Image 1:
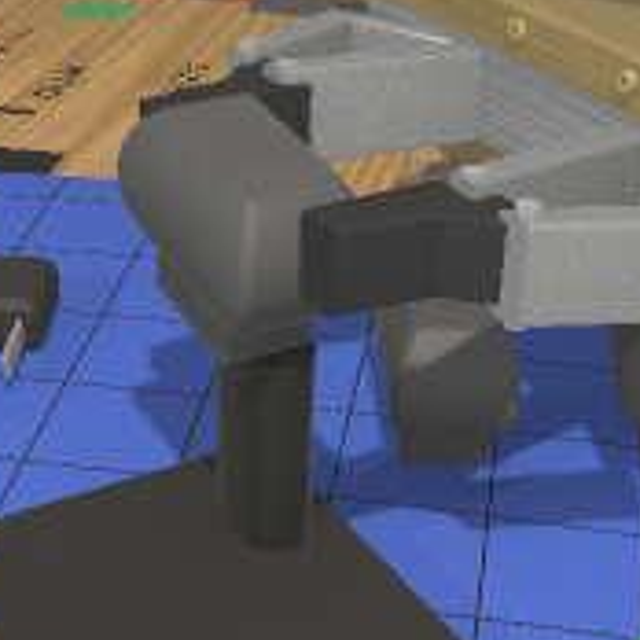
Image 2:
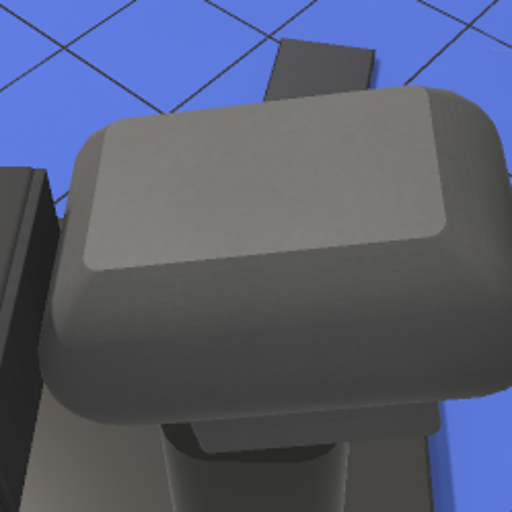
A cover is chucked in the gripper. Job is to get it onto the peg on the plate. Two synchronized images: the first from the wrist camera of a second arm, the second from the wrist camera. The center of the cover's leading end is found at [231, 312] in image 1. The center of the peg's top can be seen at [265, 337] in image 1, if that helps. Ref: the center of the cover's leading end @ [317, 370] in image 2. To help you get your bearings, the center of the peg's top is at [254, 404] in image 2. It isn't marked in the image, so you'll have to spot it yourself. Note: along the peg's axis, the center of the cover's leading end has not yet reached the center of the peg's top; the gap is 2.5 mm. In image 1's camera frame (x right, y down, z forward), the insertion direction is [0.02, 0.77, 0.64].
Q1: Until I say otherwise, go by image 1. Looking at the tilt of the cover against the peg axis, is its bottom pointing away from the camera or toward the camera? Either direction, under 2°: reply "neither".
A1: Away
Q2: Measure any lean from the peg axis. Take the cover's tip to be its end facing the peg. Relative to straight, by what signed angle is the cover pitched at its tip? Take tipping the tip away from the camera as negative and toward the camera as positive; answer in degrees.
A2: -8.1°
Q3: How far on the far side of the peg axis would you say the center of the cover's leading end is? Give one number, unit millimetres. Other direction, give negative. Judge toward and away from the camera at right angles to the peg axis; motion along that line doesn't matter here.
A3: 5
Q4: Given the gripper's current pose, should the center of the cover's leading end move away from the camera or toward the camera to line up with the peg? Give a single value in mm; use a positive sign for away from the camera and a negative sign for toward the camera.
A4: -5
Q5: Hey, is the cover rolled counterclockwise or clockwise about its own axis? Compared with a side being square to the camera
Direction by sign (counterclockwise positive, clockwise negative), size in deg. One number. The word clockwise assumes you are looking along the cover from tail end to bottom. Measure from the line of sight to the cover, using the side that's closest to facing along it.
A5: 32.6
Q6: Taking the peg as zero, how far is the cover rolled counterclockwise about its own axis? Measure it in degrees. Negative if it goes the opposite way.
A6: 1.1
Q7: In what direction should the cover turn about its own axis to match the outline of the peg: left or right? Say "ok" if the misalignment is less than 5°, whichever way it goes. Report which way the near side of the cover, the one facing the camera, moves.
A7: ok
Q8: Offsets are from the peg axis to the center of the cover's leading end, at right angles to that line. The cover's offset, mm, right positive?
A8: -7 mm
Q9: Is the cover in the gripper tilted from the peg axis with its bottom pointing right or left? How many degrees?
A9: Left, 4.9°
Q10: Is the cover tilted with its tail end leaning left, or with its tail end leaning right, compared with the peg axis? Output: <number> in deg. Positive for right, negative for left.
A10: 4.9
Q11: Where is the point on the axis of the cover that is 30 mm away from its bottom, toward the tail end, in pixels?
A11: [245, 180]
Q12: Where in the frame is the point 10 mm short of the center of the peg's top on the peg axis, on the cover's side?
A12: [266, 290]
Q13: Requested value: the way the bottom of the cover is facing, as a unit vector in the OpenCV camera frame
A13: [-0.06, 0.67, 0.74]
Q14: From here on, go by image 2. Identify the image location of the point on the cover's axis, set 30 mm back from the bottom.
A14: [275, 219]
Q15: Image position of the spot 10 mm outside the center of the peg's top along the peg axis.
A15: [253, 360]
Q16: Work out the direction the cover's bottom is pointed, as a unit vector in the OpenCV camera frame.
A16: [0.16, 0.74, 0.65]
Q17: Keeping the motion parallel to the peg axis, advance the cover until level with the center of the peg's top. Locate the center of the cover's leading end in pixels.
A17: [317, 380]
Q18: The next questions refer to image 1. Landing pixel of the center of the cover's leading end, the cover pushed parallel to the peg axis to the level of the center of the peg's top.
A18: [231, 323]
